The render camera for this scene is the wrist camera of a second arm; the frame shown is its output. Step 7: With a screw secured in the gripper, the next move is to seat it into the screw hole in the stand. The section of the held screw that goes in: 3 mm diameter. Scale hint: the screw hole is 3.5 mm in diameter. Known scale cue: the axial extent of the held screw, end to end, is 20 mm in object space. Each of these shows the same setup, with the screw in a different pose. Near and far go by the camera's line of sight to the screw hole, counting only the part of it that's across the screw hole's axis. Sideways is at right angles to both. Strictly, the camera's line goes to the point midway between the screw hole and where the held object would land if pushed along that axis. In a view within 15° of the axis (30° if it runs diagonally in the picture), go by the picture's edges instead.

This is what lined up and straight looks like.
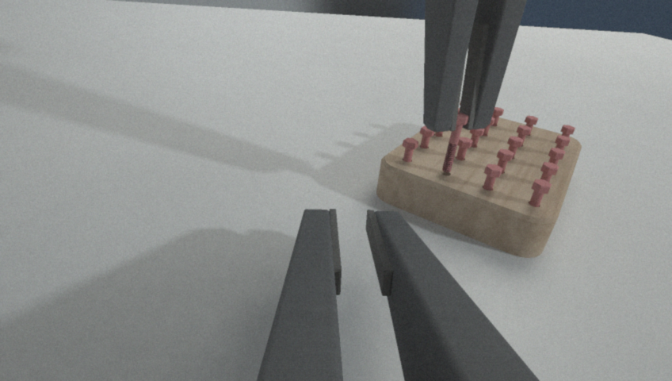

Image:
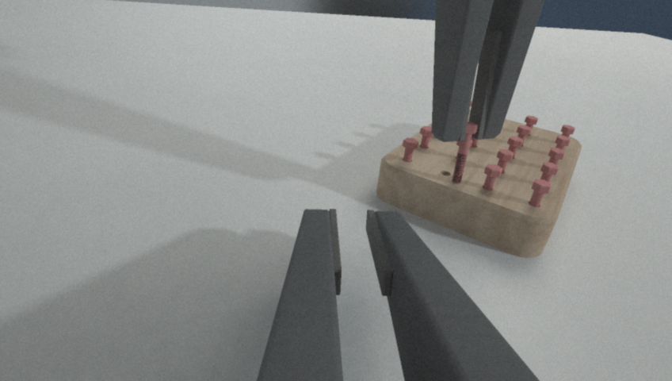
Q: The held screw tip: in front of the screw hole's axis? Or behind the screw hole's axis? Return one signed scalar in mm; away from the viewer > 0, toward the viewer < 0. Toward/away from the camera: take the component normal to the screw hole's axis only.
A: -4.7
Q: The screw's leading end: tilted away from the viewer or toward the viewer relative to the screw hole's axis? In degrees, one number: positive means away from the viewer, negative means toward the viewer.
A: -2.8
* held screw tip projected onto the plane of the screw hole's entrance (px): (456, 182)

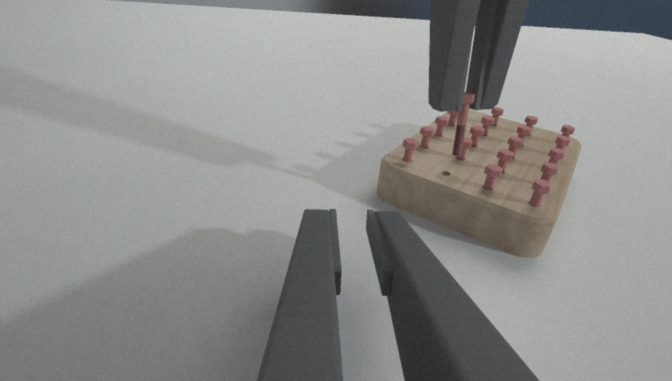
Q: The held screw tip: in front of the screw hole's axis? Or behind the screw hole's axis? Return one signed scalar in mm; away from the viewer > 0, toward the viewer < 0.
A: -2.3
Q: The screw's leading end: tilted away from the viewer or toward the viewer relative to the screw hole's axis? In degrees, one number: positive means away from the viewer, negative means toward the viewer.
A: -1.5
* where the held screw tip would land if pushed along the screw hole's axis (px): (450, 177)

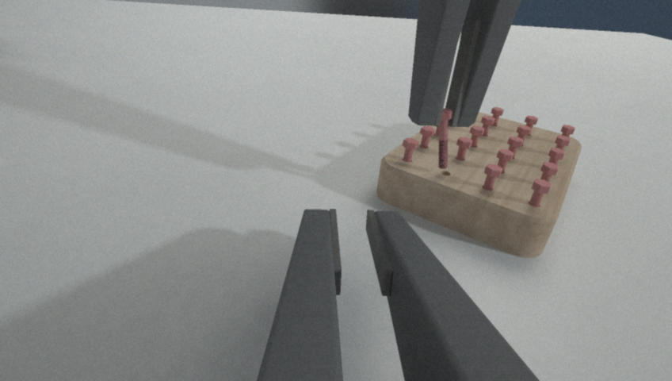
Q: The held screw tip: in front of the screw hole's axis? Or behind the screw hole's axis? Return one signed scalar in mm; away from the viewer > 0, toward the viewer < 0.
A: -1.1
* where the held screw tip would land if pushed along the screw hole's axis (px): (441, 173)
